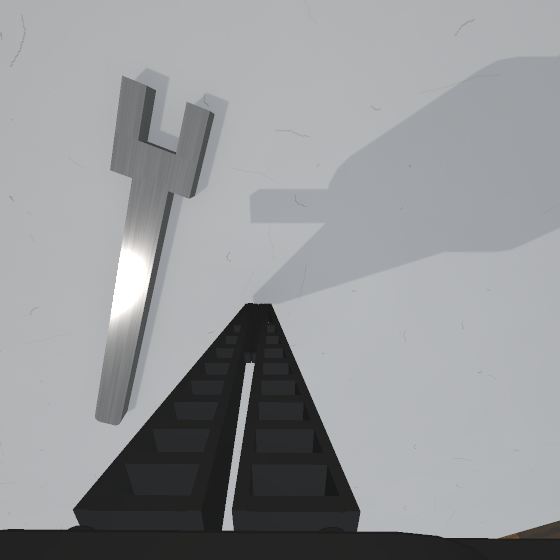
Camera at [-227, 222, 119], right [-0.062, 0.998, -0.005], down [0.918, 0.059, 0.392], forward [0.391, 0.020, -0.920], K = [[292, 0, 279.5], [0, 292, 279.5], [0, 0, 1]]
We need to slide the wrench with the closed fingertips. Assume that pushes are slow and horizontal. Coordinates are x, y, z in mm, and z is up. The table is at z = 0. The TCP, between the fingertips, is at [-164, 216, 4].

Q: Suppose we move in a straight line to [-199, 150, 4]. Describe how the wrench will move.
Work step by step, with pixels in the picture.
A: The push goes from [258, 307] to [96, 219].
In the picture, it goes mostly left.
The center of mass is at [136, 278].
The push's line passes above the center of mass.
Pushing left, above the center of mass, turns it counterclockwise.
Answer: It slides, and turns counterclockwise by about 20° (seen from above).

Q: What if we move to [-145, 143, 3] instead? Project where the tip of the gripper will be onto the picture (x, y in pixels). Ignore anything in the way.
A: [102, 331]

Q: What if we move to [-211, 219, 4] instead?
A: [273, 198]

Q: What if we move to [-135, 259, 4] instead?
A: [345, 364]

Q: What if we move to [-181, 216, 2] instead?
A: [260, 269]
